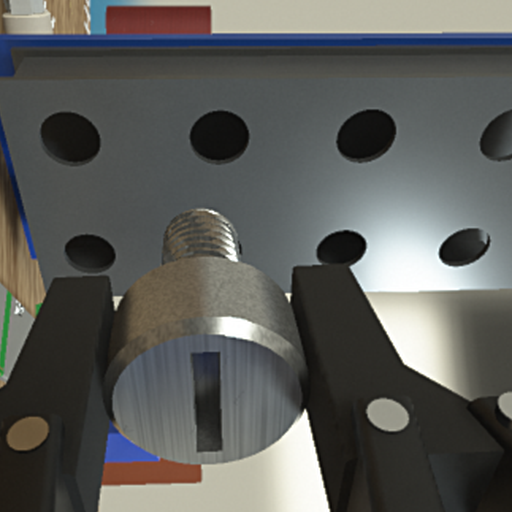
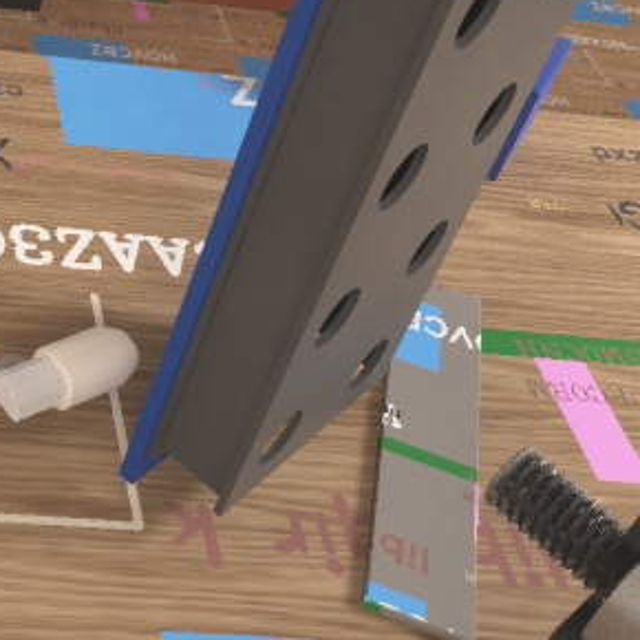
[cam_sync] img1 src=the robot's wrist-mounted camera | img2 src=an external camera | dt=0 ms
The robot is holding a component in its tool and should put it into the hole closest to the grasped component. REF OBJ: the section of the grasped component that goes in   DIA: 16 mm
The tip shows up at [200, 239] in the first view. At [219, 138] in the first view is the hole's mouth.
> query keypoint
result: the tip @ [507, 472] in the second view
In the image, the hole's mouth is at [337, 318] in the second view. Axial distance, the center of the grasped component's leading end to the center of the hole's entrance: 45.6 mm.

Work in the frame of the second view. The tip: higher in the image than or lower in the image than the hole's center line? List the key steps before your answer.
Tip at [507, 472], hole at [337, 318]
Gap along the axis ≈ 45.6 mm
Pushed straight in, it lands at [325, 340]
Its miss has a component of 24.7 px toward the bottom of the picture
Scale that way ≈ 4.45 px/mm
Offset = 24.7 / 4.45 = 5.6 mm
Answer: Lower
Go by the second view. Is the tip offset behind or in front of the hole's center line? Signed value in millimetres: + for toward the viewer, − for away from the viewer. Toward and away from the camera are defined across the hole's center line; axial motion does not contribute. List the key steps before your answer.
The second view: tip at [507, 472], hole at [337, 318]
The first view: tip at [200, 239], hole at [219, 138]
Let g be the gap along the axis, d the offset away from the second view's camera, and s the offset downward in the second view
s ≈ 5.5 mm
In the second view it looks 45.3 mm out along the axis: 0.97 g + 0.23 d = 45.3
In the first view it looks -6.5 mm across the axis (right is positive): -0.74 d - 0.68 s = -6.5
Solving: g = 45.8 mm, d = 3.7 mm
Answer: -3.7
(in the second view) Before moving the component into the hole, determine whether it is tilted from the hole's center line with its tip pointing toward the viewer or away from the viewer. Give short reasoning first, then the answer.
If it were straight, the component would be seen about 85° from end-on
It's seen about 80° from end-on
Its back end leans 85 - 80 = 5° toward the viewer, so its tip points away from the viewer
Answer: Away
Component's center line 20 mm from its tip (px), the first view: [202, 296]
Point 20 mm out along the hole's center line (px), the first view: [223, 177]
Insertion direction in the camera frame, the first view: [-0.04, -0.66, 0.75]
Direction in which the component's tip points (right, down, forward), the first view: [-0.04, -0.56, 0.83]
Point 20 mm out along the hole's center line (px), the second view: [414, 373]
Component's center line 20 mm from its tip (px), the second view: [590, 543]
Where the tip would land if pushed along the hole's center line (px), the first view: [195, 136]
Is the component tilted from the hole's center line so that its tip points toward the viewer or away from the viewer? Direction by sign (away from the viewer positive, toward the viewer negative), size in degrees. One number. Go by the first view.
7
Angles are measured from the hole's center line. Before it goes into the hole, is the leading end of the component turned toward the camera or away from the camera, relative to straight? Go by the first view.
away
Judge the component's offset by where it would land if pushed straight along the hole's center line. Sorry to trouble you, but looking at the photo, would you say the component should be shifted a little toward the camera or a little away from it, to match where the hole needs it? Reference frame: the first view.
away
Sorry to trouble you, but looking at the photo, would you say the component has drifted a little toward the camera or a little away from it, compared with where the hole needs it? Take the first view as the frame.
toward
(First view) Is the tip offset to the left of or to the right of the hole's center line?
Left
